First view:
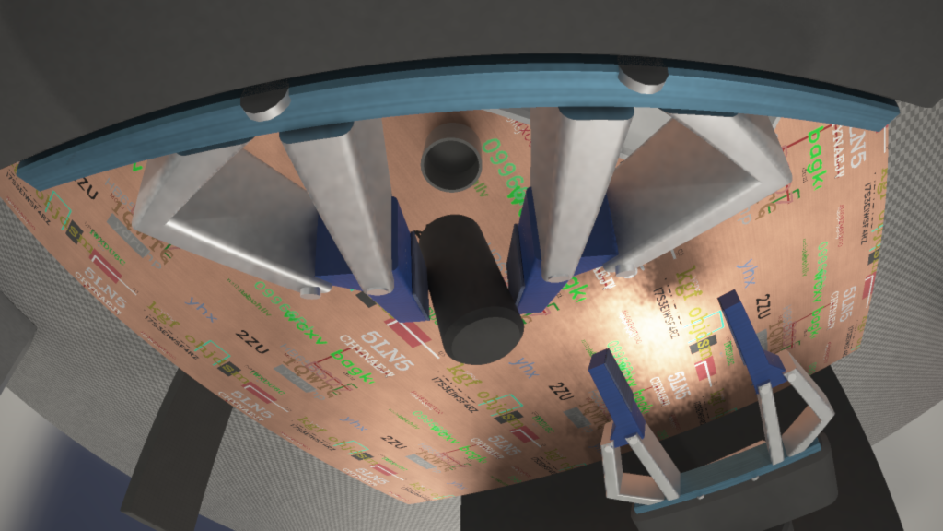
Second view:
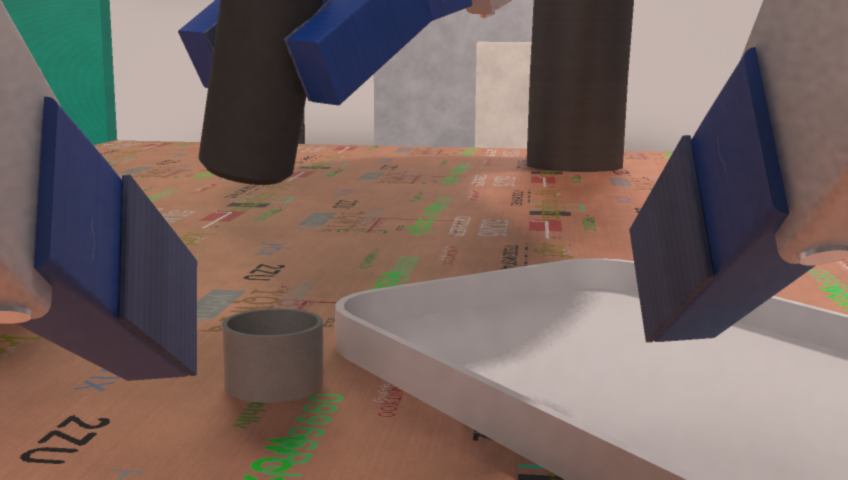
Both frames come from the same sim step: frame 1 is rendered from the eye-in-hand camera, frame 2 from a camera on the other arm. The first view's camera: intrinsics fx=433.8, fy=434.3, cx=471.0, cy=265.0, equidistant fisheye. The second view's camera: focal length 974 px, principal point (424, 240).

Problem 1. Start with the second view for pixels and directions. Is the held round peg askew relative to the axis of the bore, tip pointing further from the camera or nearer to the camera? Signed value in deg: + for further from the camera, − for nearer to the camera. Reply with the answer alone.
+9

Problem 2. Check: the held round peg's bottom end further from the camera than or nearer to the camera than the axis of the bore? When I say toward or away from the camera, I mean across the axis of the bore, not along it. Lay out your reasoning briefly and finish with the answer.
The second view: tip at (245, 171), bore at (272, 321)
The first view: tip at (449, 239), bore at (451, 166)
Let g be the gap along the axis, d the offset away from the second view's camera, and s the offset to the right in the second view
s ≈ -6.0 mm
In the second view it looks 37.8 mm out along the axis: 0.96 g + 0.28 d = 37.8
In the first view it looks 1.8 mm across the axis (right is positive): -0.81 d + 0.59 s = 1.8
Solving: g = 41.3 mm, d = -6.6 mm
=> Nearer

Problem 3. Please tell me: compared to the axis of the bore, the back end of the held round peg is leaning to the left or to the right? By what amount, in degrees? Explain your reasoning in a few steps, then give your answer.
Tip at (245, 171)
30 mm back along its center line: (263, 53)
If it were straight, that would be at (241, 49)
The difference has a component of 21.9 px to the right
At about 4.18 px/mm, that's 21.9 / 4.18 = 5.2 mm
Its back end leans asin(5.2 / 30) = 10° that way, so its tip points to the left
=> 10 deg right
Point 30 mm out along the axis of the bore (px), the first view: (448, 202)
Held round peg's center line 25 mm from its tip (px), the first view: (465, 283)
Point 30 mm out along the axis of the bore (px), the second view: (270, 211)
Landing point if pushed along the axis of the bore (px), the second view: (249, 329)
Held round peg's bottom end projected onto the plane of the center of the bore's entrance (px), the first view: (453, 183)

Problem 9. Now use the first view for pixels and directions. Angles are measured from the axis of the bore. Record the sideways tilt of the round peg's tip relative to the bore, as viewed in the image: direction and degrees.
Left, 14°

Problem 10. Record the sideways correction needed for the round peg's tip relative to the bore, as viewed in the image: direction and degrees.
Right, 14°
